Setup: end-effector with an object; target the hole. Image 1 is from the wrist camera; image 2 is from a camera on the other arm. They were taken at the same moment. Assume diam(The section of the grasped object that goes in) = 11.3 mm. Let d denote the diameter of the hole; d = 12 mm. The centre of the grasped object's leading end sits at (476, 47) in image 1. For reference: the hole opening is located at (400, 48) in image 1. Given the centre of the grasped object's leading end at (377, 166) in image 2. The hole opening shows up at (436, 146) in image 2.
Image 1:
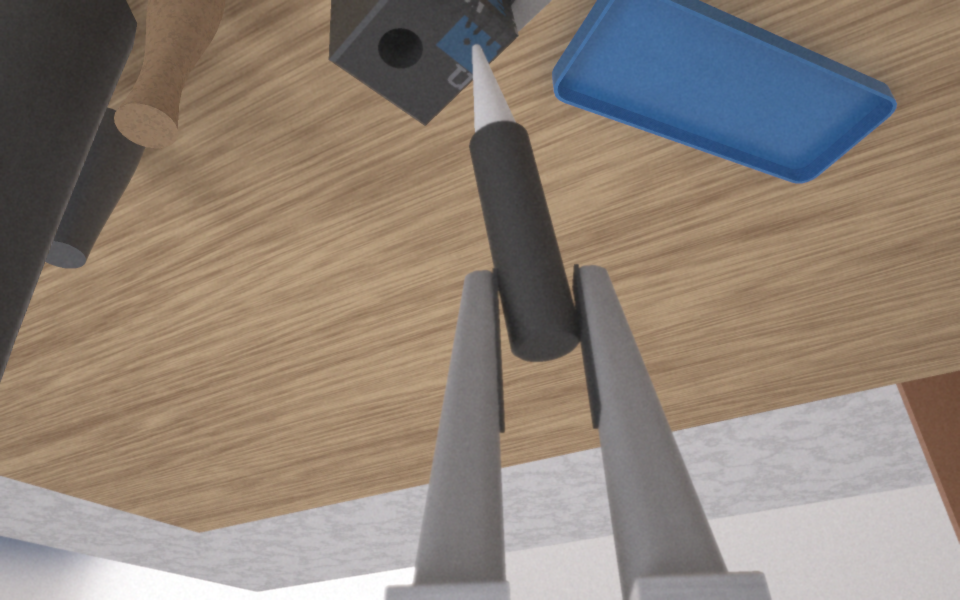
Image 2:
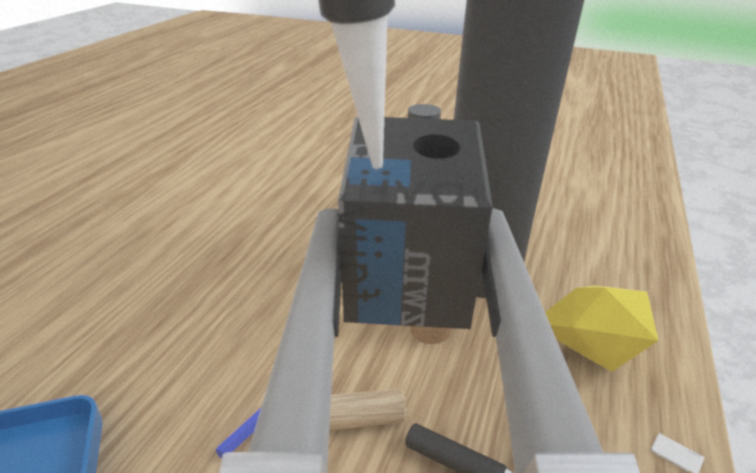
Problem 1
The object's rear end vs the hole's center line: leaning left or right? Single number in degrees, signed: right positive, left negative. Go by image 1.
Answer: +2
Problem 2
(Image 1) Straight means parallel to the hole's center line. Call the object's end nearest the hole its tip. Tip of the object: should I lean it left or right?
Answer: Right.
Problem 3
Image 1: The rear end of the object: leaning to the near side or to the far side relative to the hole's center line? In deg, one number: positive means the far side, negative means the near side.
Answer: +7
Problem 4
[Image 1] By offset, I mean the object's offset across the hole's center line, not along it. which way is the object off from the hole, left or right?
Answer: right
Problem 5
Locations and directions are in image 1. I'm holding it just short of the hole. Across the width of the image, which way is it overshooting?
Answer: To the right.
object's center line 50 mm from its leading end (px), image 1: (510, 191)
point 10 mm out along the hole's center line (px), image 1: (402, 70)
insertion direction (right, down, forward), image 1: [-0.11, -0.78, 0.62]
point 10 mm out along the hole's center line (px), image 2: (439, 110)
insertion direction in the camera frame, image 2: [-0.01, 0.76, 0.65]
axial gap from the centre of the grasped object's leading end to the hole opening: 3 mm
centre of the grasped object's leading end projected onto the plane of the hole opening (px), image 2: (377, 175)
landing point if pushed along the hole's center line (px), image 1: (475, 42)
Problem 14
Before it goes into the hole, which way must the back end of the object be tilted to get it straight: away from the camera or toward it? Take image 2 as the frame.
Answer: The back end must be tilted 3° toward the camera.
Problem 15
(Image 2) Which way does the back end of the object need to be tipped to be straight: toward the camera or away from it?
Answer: The back end needs to be tipped toward the camera.
